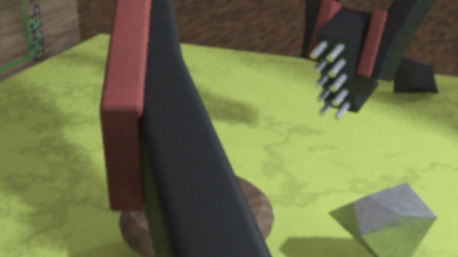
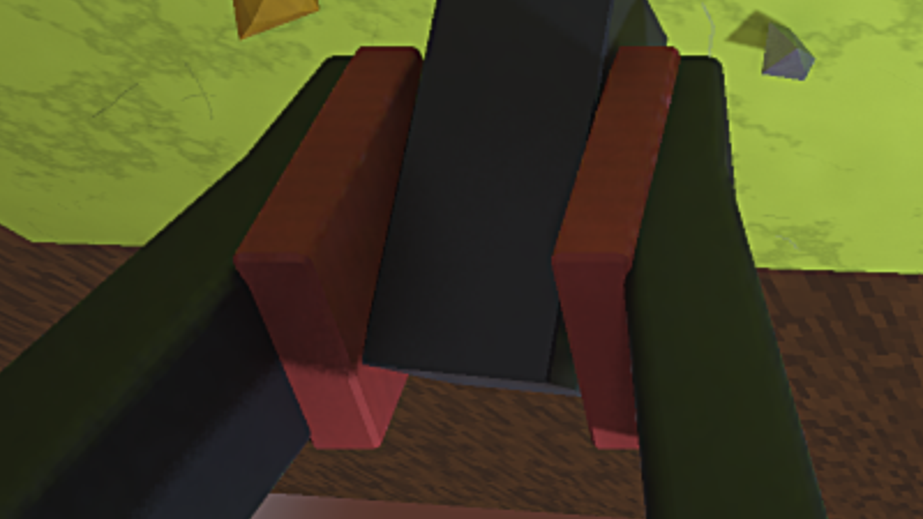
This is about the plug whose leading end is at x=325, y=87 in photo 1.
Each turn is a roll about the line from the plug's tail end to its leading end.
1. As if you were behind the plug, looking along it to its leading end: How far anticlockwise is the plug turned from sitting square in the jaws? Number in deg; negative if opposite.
-6
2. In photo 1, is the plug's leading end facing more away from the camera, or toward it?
Toward
